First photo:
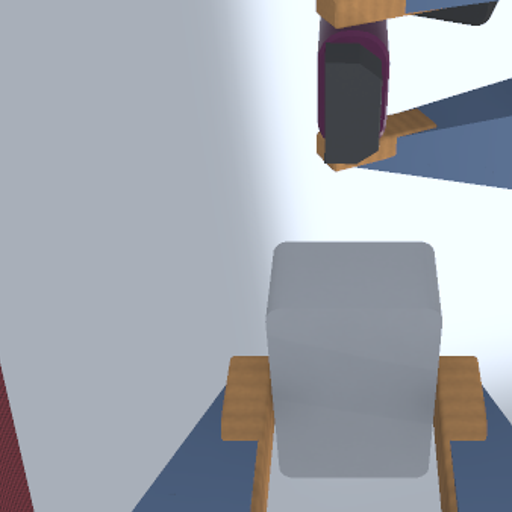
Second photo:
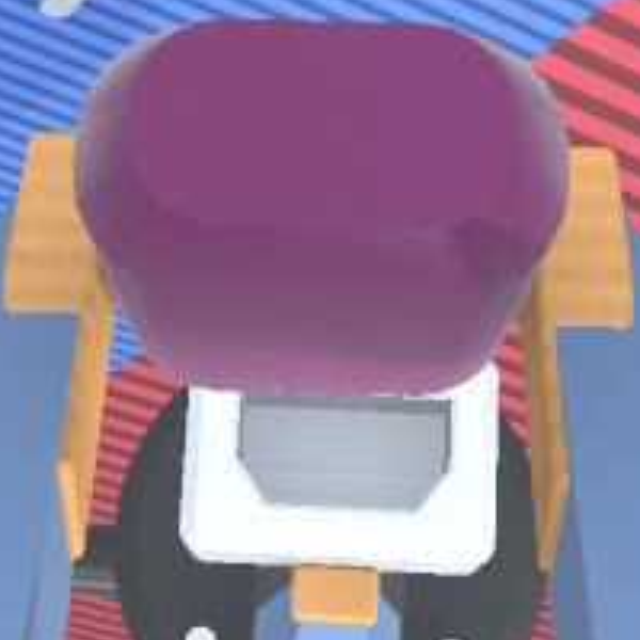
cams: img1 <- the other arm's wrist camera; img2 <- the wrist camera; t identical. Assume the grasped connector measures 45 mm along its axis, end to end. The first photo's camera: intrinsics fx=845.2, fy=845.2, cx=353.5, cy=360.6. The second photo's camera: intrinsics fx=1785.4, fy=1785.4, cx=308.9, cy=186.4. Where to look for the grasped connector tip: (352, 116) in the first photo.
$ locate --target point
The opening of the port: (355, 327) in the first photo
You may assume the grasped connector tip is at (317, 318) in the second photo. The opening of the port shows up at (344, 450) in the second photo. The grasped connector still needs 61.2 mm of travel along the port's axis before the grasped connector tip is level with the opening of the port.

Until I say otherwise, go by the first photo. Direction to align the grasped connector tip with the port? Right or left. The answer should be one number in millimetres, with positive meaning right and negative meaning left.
+0.5

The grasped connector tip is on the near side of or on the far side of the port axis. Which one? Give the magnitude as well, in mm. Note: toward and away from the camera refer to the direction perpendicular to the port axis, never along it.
3.3 mm to the near side

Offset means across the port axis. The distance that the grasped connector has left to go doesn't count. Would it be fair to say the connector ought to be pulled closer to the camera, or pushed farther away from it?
pushed
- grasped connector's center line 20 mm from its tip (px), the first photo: (352, 73)
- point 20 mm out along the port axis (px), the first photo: (355, 250)
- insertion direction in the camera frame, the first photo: [0.00, 0.69, -0.73]
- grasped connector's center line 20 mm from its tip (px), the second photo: (319, 250)
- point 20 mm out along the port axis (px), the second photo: (348, 419)
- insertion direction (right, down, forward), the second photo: [0.00, 0.29, 0.96]
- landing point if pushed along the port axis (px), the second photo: (314, 444)
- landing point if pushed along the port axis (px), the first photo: (352, 311)
